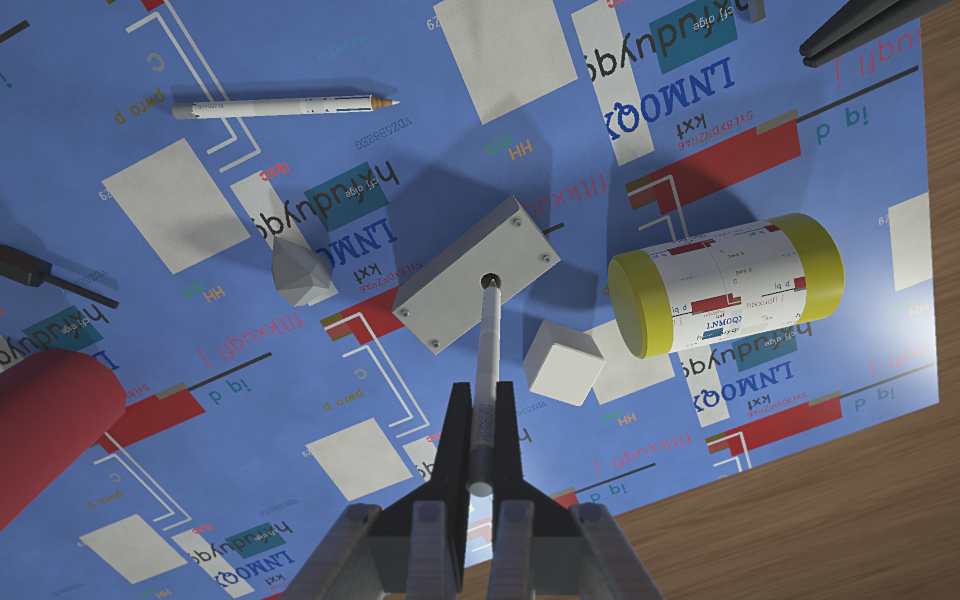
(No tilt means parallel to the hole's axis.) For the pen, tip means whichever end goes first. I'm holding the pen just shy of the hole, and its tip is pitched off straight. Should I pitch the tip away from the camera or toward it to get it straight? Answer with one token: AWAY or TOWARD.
AWAY
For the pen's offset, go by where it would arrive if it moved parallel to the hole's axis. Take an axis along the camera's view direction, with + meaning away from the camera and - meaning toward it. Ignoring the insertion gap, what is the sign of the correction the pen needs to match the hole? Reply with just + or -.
+
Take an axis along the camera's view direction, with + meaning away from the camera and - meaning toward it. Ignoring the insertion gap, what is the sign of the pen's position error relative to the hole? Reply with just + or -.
-
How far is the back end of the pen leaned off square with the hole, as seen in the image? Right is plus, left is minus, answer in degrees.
-6.2°
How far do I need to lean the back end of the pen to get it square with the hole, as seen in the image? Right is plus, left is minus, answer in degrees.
6.2°
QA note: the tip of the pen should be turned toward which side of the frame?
Left
